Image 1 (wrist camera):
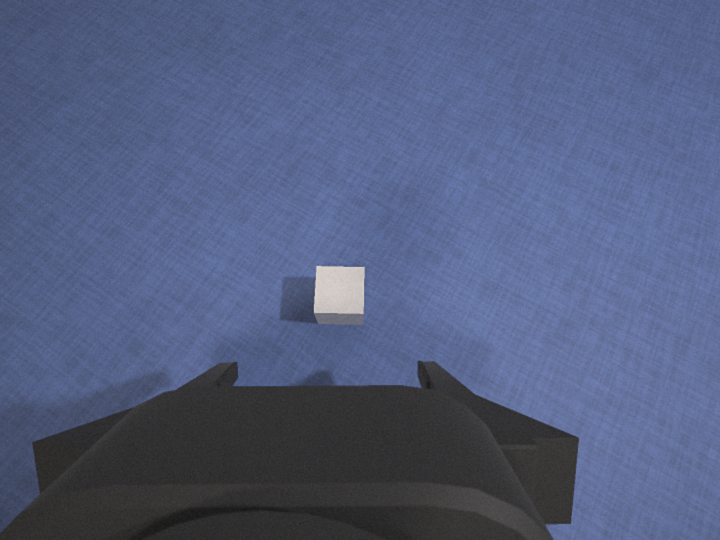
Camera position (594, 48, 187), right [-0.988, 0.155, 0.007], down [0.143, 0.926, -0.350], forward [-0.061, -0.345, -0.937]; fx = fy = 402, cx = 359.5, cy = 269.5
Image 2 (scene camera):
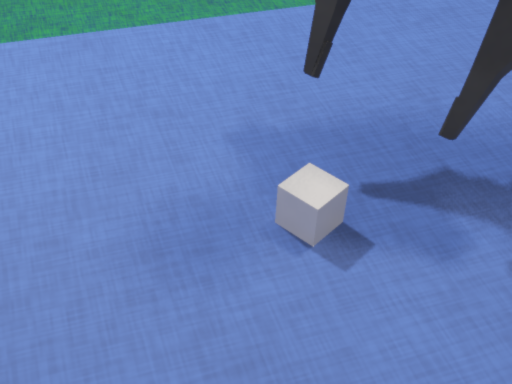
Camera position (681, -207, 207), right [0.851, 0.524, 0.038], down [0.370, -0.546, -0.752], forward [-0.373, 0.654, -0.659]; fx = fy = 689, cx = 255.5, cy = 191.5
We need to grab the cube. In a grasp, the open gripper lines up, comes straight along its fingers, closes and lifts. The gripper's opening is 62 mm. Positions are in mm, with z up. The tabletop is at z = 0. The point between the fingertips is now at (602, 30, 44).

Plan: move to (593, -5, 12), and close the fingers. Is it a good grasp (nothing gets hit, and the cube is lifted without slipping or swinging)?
Yes.

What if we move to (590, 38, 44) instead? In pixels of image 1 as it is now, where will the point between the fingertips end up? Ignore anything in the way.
(365, 386)
